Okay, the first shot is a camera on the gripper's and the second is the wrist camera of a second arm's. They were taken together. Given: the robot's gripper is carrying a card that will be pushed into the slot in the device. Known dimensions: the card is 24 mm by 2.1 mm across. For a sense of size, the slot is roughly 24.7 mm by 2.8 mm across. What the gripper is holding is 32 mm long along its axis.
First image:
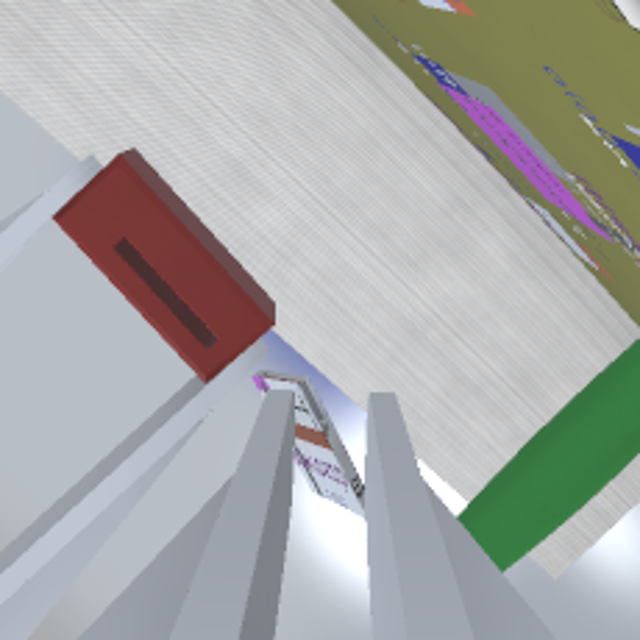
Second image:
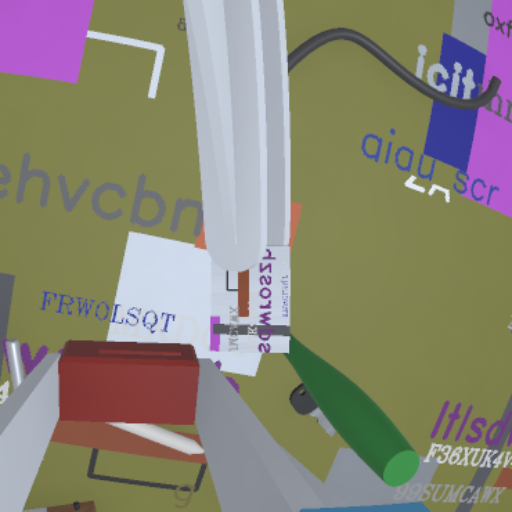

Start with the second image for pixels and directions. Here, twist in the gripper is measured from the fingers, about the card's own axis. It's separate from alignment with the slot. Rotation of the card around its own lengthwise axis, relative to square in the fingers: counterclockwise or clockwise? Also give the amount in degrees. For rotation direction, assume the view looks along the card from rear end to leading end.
29 deg counterclockwise

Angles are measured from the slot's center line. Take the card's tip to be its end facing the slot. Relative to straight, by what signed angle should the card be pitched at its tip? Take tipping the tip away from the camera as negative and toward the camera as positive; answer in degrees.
-19°

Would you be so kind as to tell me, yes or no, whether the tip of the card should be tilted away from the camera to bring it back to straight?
Yes

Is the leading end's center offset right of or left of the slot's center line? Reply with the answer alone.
right

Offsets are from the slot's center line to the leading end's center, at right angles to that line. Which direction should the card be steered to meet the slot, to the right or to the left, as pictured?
It should be steered to the left.

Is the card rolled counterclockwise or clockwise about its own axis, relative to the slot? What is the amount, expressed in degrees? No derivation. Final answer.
15 deg clockwise

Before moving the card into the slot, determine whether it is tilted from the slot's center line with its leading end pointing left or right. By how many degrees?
3 deg right

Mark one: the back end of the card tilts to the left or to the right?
left

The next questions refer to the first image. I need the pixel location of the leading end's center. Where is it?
(286, 431)

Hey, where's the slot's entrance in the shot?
(165, 293)

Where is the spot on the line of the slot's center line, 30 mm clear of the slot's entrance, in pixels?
(144, 331)

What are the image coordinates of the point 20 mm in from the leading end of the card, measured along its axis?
(317, 442)

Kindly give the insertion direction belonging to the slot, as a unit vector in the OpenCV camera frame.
[0.03, -0.23, 0.97]

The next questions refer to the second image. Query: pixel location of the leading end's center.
(249, 352)

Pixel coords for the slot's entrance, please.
(140, 352)

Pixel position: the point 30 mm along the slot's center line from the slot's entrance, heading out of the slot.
(144, 252)

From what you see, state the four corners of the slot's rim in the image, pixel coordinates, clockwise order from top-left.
(99, 349), (181, 352), (182, 355), (98, 352)

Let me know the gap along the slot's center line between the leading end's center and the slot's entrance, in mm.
1.4

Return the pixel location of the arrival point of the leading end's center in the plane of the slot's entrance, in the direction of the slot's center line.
(249, 356)

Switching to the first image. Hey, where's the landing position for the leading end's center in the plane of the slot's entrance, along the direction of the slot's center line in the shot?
(286, 429)
